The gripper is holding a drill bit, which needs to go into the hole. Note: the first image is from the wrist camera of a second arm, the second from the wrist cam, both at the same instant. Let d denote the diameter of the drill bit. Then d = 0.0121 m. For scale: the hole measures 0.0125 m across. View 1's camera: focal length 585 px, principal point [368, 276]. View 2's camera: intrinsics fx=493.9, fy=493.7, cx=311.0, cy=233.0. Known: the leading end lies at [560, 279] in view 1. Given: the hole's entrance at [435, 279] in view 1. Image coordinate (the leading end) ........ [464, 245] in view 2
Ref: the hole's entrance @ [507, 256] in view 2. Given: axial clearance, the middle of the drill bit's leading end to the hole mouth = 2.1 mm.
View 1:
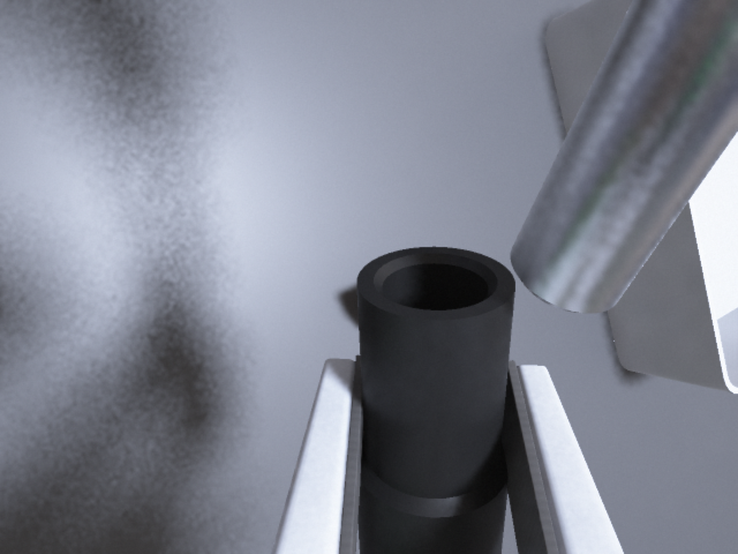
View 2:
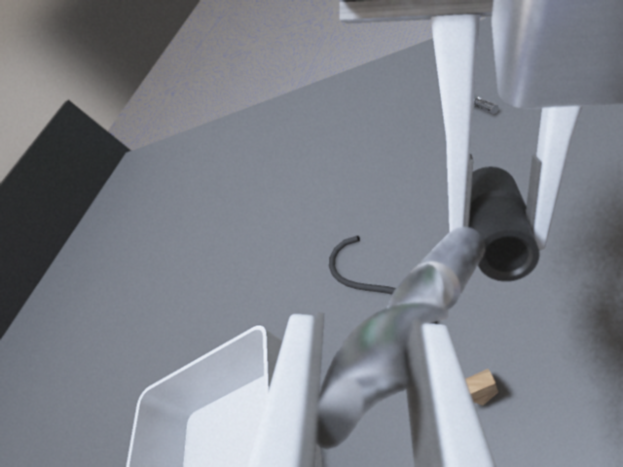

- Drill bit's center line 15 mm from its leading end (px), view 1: [629, 161]
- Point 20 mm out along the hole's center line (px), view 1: [438, 104]
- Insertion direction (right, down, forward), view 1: [0.03, 0.89, 0.46]
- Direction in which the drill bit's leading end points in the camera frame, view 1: [-0.20, 0.72, 0.66]
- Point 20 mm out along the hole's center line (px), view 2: [518, 293]
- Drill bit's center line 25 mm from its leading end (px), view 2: [448, 266]
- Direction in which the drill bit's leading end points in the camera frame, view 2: [0.44, -0.20, 0.88]
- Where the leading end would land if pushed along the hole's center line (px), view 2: [464, 242]
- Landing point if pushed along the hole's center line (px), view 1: [557, 297]
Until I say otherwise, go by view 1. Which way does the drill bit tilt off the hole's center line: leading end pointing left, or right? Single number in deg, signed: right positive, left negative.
-17
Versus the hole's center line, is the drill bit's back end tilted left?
No
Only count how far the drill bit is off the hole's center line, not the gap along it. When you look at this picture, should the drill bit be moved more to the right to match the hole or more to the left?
left
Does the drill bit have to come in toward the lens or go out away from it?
out
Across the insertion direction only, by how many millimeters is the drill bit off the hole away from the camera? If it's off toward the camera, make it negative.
-2 mm
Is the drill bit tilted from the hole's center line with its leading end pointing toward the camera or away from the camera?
Away
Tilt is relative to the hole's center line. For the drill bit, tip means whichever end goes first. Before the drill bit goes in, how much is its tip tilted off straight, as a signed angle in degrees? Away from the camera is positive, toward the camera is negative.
+12°
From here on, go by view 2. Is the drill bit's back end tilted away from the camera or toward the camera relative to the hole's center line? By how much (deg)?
18 degrees toward
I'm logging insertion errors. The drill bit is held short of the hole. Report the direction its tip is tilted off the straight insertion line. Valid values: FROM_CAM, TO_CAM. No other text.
FROM_CAM
